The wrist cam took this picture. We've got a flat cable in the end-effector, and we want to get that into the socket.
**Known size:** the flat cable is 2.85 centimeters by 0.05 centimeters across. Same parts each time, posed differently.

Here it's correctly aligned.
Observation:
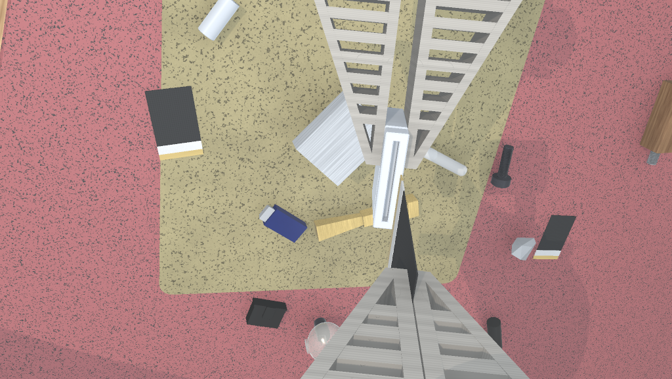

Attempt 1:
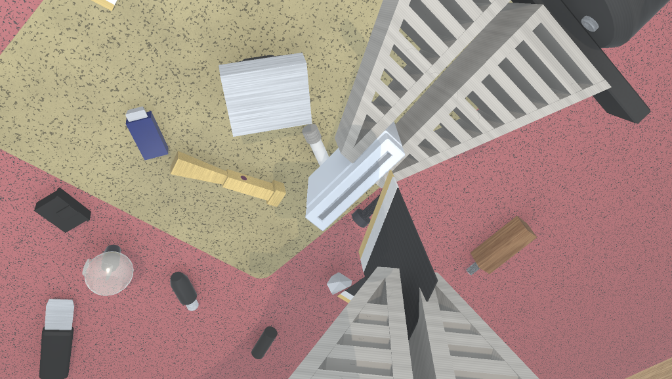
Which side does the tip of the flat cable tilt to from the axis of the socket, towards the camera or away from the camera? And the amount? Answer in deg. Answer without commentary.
towards, 2.7 deg
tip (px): (374, 212)
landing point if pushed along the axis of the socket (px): (372, 201)

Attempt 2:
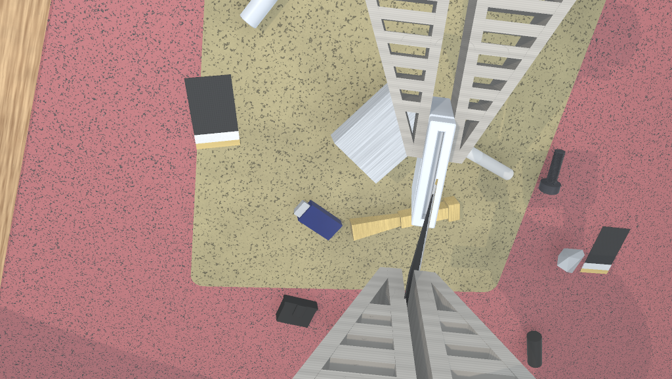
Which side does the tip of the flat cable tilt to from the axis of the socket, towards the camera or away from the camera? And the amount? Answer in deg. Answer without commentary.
away, 1.7 deg
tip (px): (428, 222)
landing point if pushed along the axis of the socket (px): (427, 201)

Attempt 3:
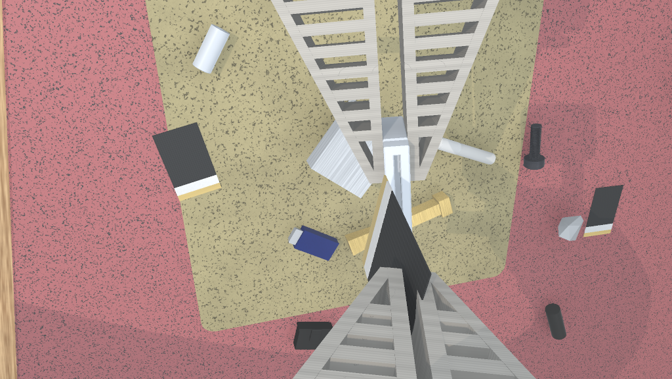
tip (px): (373, 219)
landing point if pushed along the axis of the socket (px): (372, 203)

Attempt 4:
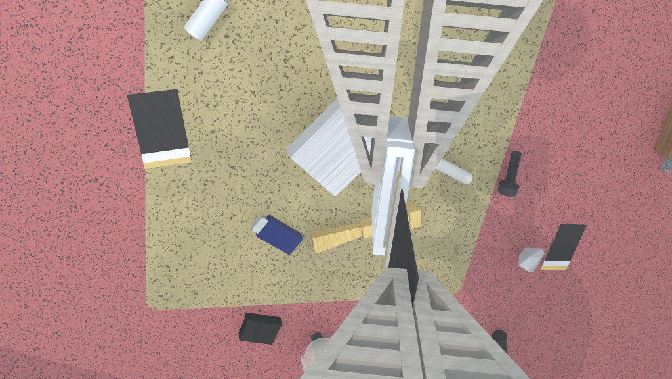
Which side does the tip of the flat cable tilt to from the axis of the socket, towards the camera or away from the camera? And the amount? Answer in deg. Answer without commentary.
towards, 2.2 deg
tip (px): (391, 214)
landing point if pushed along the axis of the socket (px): (391, 213)

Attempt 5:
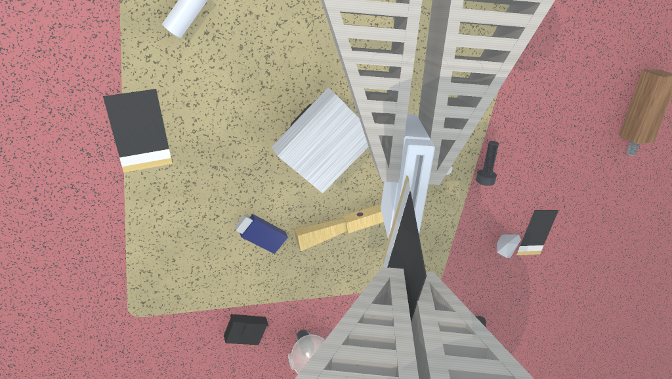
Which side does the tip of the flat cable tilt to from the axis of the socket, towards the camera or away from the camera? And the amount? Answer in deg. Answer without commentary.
away, 2.4 deg
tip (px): (394, 218)
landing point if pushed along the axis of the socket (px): (394, 218)

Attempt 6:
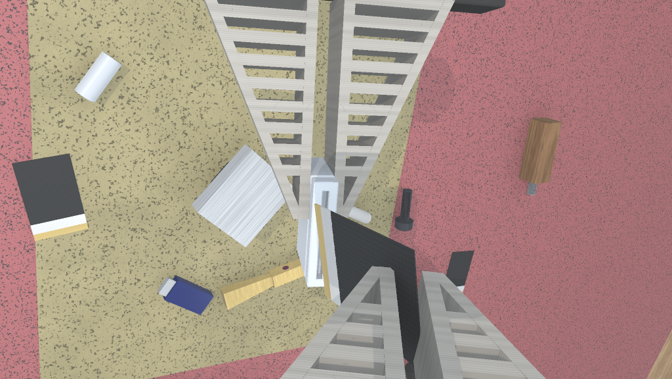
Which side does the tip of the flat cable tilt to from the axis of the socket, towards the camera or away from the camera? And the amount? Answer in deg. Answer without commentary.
away, 2.0 deg
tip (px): (320, 250)
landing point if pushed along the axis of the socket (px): (315, 236)

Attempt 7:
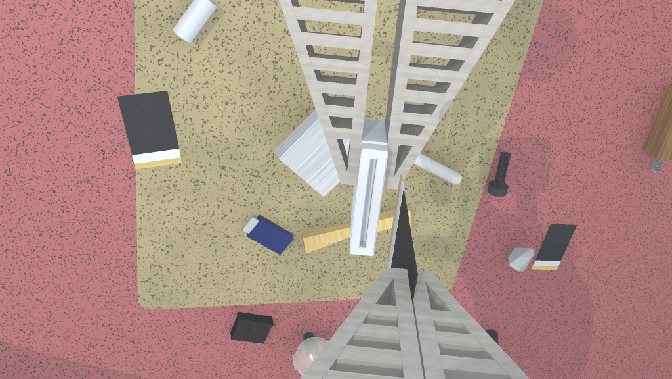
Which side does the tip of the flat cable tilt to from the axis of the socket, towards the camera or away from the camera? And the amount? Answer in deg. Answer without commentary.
0.0 deg
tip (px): (394, 218)
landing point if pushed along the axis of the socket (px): (393, 213)
